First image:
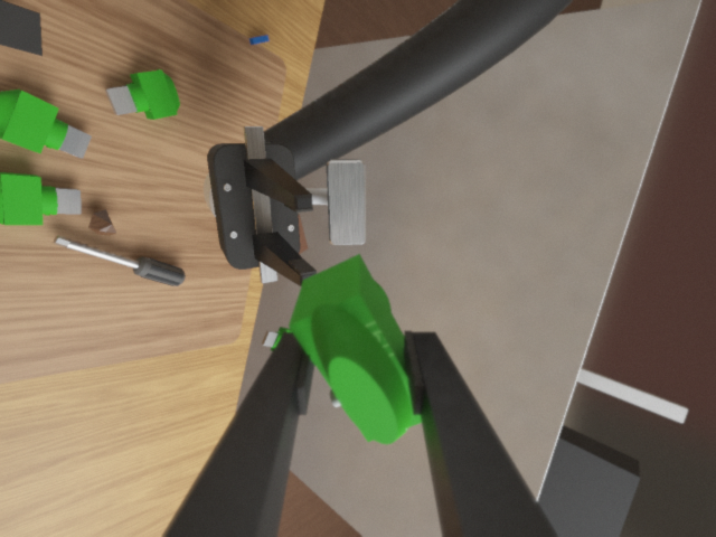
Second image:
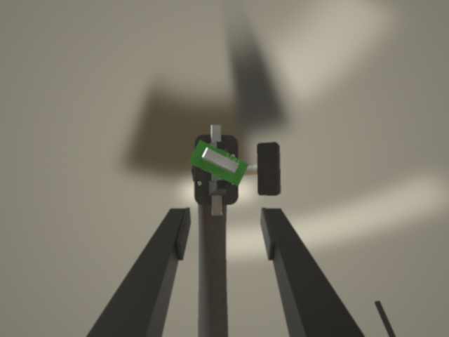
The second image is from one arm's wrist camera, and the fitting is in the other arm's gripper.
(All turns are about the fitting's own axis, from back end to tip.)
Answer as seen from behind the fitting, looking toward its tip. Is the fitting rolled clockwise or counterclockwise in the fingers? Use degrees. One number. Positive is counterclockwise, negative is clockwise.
+27
